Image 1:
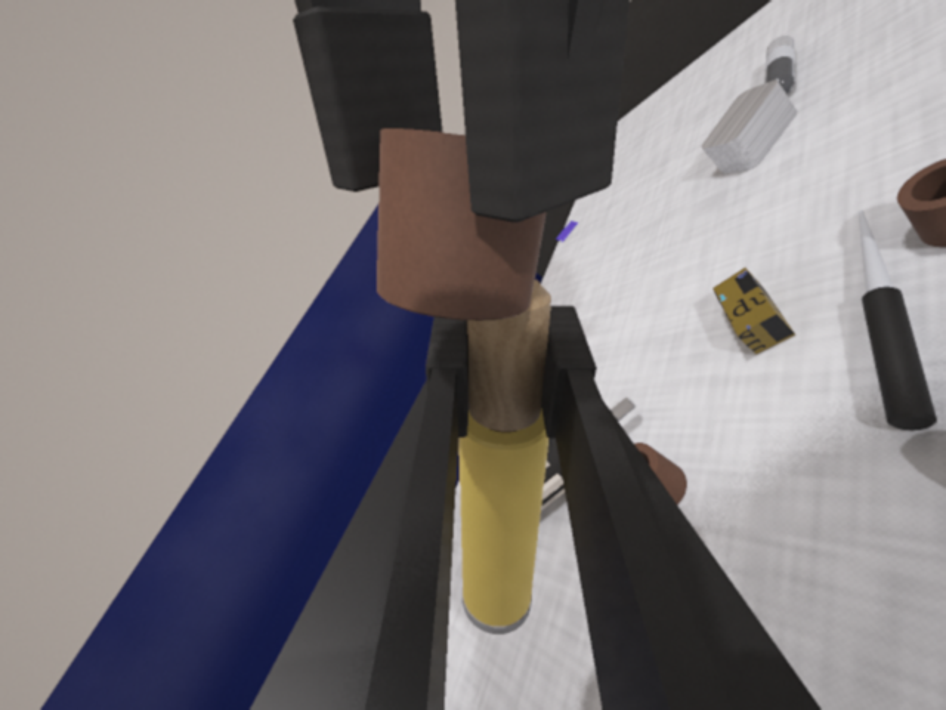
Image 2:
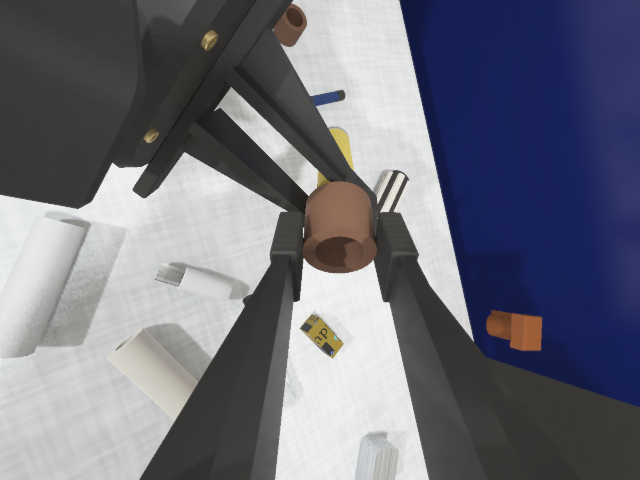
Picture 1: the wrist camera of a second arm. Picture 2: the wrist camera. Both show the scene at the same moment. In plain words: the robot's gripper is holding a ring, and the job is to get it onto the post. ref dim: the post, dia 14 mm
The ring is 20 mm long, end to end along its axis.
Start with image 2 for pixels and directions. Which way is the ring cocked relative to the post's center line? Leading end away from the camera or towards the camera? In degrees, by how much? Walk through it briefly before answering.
If it were straight, the ring would be seen about 34° from end-on
It's seen about 43° from end-on
Its rear end leans 43 - 34 = 9° away from the camera, so its leading end points towards the camera
Final answer: towards, 9°
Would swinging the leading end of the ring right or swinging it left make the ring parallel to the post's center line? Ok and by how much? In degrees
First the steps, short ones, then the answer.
Leading end at (338, 206)
10 mm back along its center line: (338, 228)
If it were straight, that would be at (339, 224)
The difference has a component of 0.7 px left
At about 3.19 px/mm, that's 0.7 / 3.19 = 0.2 mm
Its rear end leans asin(0.2 / 10) = 1° that way, so its leading end points right
Final answer: left, 1°
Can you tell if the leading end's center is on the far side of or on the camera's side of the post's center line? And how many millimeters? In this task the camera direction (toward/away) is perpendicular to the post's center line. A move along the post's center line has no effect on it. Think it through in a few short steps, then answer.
Image 2: leading end at (338, 206), post at (339, 233)
Image 1: leading end at (454, 295), post at (509, 283)
Let g be the gap along the axis, d the offset away from image 2's camera, and s the offset to the right in image 2
s ≈ 0.2 mm
In image 2 it looks -9.1 mm out along the axis: 0.64 g + 0.77 d = -9.1
In image 1 it looks -1.9 mm out along the axis: 0.94 g + 0.27 d + 0.19 s = -1.9
Solving: g = 1.8 mm, d = -13.3 mm
Final answer: camera's side, 13.3 mm
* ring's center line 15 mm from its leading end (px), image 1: (465, 183)
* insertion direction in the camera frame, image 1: [0.00, 0.87, 0.49]
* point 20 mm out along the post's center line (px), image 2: (341, 273)
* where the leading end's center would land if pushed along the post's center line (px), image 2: (338, 203)
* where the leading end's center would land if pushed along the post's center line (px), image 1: (454, 307)
